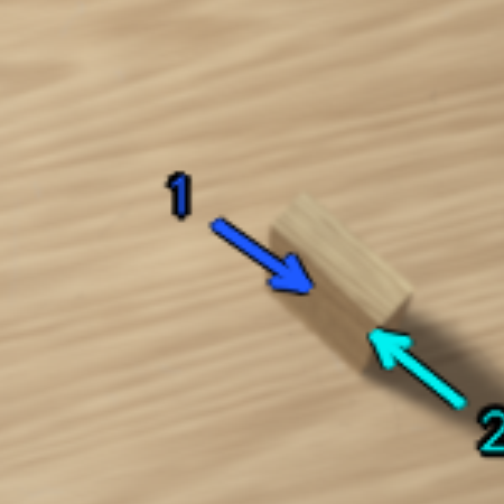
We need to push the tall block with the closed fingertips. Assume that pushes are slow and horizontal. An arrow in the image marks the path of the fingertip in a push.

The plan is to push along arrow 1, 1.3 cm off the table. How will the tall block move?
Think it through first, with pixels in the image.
The push goes from (218, 225) to (304, 286).
In the image, it goes mostly right.
The center of mass is at (334, 288). Projected to the push's height, it's at (329, 308).
The push's line passes through the center of mass.
Pushing right, through the center of mass, slides it with almost no turn.
Answer: It slides along with almost no turn.
